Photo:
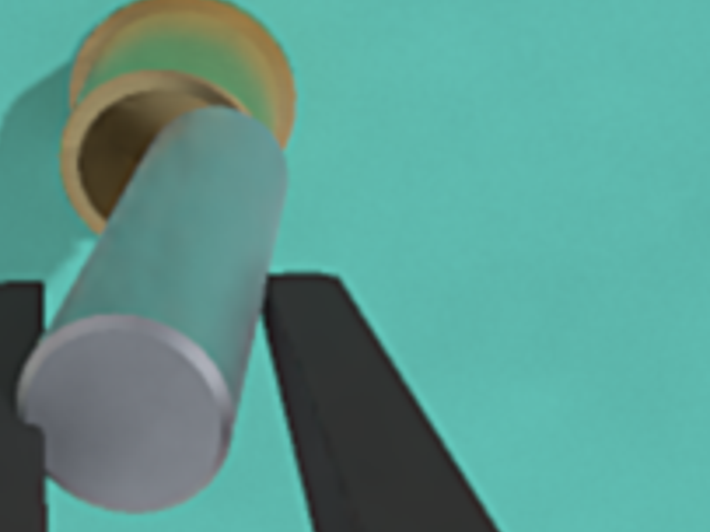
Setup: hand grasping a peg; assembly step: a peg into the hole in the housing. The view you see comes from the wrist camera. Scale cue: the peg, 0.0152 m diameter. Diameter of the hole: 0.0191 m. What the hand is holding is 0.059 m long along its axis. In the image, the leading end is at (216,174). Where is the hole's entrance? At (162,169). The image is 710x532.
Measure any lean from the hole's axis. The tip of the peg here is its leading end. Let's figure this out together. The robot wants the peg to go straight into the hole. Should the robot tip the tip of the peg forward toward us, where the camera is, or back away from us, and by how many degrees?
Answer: Forward toward us, 9 degrees.
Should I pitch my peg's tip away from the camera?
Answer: No.
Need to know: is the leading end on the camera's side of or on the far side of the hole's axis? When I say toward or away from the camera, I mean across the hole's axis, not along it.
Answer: Camera's side
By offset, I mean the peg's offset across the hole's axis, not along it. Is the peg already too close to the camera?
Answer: Yes
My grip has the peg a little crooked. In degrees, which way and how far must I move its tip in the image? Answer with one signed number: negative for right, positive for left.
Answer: 3°
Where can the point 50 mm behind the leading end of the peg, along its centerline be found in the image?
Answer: (143,365)
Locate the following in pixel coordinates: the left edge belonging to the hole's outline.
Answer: (78,149)
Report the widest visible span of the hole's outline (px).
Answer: 173 px
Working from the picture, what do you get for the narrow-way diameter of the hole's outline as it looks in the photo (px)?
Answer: 153 px
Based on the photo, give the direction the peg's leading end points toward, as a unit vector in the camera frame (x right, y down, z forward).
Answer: [0.22, -0.30, 0.93]
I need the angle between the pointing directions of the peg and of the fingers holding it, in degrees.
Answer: 14°
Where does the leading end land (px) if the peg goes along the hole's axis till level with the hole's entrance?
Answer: (220,157)
